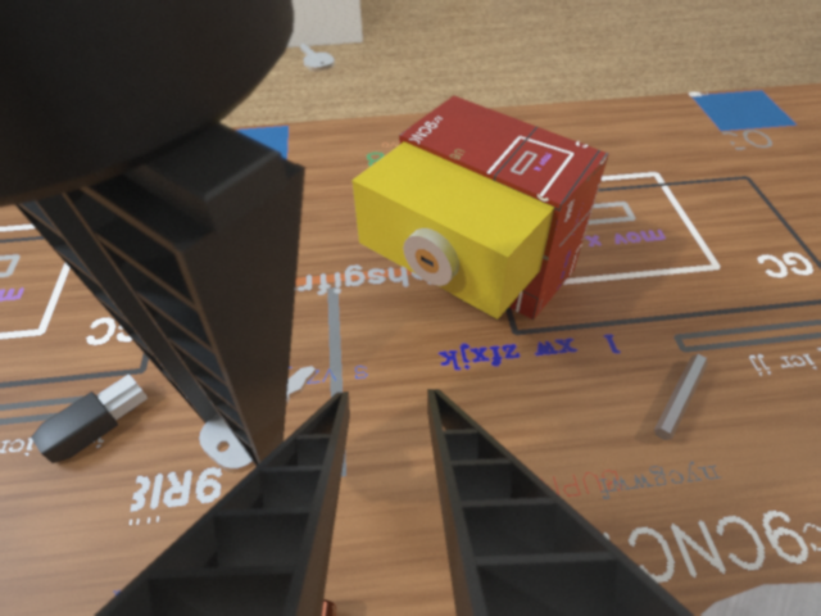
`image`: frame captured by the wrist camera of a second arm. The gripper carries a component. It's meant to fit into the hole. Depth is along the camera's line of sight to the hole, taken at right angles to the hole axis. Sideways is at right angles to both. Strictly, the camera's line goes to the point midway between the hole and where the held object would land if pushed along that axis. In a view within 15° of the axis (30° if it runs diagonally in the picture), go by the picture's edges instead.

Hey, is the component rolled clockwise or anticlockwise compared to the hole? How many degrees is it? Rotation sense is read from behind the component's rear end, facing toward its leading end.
Can't tell exactly from this view: somewhere between 6 degrees clockwise and 28 degrees anticlockwise. I'd look again from closer, or from another side.
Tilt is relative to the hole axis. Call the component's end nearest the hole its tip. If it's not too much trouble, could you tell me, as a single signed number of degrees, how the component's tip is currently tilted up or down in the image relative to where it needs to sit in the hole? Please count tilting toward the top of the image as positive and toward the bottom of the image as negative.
-2°
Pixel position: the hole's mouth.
(427, 261)
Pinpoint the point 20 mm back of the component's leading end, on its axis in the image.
(271, 407)
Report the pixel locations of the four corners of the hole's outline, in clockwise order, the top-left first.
(420, 255), (433, 262), (433, 267), (420, 260)
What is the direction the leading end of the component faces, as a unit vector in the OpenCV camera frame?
[0.63, -0.58, 0.52]
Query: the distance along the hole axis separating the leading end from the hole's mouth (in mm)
65.2
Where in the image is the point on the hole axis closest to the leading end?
(314, 367)
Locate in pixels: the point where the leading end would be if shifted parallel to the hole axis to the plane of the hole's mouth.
(424, 264)
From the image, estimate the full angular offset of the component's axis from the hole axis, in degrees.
2
